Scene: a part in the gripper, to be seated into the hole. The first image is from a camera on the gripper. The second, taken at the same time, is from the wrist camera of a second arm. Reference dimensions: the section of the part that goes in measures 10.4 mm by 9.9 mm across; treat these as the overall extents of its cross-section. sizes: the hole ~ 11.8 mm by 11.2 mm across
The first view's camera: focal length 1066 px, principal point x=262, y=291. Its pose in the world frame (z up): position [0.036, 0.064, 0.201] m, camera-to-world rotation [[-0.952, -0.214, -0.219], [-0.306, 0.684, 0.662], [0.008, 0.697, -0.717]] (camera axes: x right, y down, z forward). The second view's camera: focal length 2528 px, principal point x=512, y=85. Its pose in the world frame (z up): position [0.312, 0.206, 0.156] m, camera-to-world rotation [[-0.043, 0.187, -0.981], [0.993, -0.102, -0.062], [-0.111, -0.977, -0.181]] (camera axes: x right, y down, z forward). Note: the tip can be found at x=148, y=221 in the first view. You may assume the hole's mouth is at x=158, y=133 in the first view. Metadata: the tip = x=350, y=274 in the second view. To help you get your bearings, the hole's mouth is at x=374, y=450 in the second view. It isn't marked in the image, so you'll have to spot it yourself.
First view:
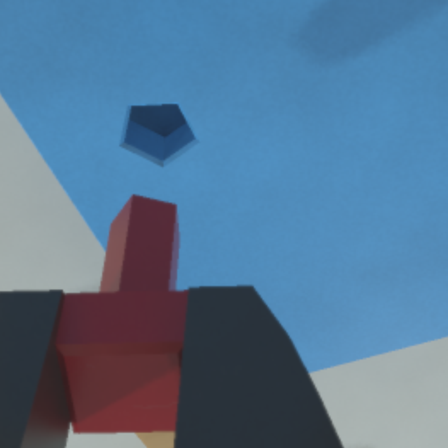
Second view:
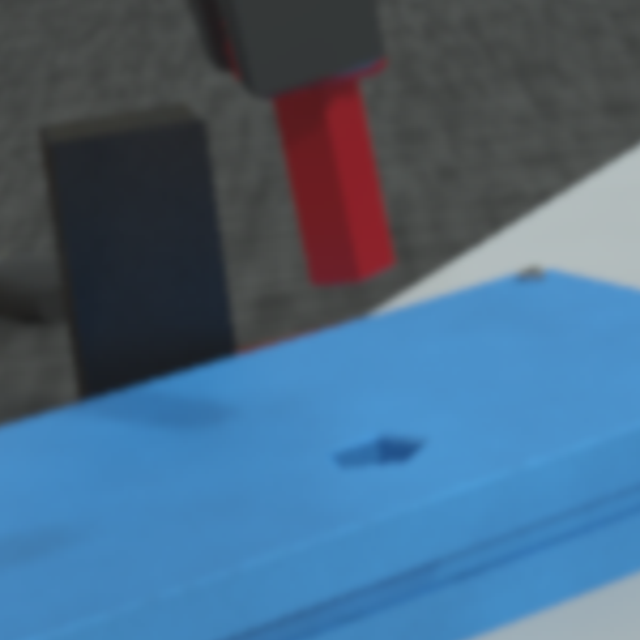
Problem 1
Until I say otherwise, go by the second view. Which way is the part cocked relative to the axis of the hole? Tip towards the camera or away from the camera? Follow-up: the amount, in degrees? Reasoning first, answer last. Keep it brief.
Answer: If it were straight, the part would be seen about 76° from end-on
It's seen about 75° from end-on
Its tail end leans 76 - 75 = 1° towards the camera, so its tip points away from the camera
=> away, 1 deg
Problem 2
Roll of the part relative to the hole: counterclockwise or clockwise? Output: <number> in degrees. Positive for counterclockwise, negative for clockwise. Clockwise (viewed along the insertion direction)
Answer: -20
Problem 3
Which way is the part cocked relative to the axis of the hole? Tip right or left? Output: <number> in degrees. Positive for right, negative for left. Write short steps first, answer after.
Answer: Tip at x=350, y=274
20 mm back along its center line: x=317, y=113
If it were straight, that would be at x=329, y=111
The difference has a component of 12.4 px left
At about 8.5 px/mm, that's 12.4 / 8.5 = 1.5 mm
Its tail end leans asin(1.5 / 20) = 4° that way, so its tip points right
=> 4
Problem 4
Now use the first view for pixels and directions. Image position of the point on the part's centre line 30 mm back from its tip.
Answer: x=130, y=363
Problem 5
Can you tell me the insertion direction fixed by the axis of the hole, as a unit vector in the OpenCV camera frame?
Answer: [-0.01, -0.70, 0.72]
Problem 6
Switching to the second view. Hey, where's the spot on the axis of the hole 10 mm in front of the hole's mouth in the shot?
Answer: x=364, y=371
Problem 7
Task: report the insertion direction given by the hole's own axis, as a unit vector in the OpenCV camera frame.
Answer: [0.11, 0.98, 0.18]
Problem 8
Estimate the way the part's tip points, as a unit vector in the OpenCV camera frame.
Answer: [0.18, 0.96, 0.20]
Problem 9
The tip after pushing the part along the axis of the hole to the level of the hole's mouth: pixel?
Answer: x=373, y=450
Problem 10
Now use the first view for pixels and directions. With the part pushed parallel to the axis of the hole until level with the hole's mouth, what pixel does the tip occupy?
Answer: x=157, y=131
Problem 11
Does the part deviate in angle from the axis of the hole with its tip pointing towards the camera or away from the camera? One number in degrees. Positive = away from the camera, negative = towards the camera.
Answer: 4
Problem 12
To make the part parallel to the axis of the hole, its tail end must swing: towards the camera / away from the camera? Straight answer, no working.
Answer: away
